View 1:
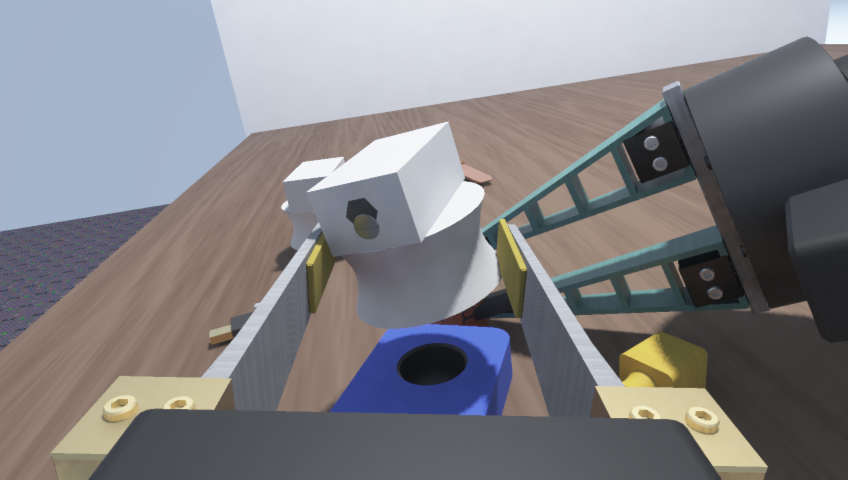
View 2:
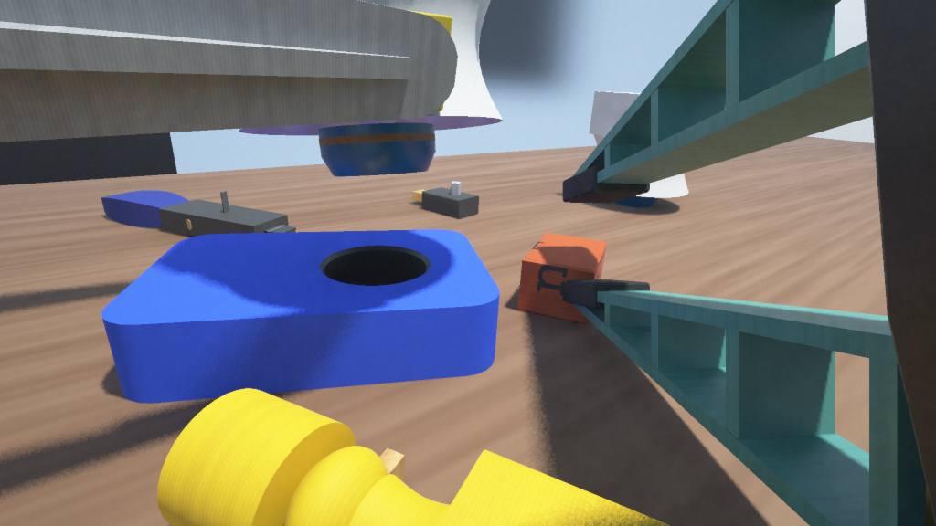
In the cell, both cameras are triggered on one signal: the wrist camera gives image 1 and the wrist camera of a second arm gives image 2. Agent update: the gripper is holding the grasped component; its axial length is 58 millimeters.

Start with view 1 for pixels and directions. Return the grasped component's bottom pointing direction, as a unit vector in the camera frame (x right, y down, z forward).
[0.30, 0.88, 0.36]
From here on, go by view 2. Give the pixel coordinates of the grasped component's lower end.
x=381, y=173
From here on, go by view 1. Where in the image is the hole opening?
x=432, y=362
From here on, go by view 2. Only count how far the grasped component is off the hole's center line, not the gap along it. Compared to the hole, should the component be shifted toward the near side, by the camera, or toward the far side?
Toward the far side, 4.7 mm.
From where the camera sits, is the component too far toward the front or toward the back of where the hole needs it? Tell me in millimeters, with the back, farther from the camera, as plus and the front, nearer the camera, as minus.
-4.7 mm
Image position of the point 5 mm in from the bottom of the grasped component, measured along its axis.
x=379, y=149
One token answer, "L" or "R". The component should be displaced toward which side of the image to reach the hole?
L
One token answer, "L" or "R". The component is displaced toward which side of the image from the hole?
R
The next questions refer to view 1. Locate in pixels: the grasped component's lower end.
x=437, y=306
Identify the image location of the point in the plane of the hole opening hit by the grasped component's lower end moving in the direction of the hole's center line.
x=445, y=361
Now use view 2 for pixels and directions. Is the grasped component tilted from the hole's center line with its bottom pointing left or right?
Right
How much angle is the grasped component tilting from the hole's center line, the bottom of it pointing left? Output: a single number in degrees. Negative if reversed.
-4
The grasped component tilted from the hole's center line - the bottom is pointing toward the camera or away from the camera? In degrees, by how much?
Toward, 9 degrees
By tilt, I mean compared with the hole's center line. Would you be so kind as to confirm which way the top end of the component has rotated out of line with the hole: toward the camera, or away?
Away
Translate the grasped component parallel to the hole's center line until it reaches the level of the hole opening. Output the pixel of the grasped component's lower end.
x=383, y=270
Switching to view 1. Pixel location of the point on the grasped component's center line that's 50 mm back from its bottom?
x=392, y=176
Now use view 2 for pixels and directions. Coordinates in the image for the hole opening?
x=376, y=263
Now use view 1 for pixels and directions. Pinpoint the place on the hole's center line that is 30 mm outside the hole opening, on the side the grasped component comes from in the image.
x=420, y=291
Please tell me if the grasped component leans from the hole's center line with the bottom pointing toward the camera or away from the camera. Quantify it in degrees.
0 degrees
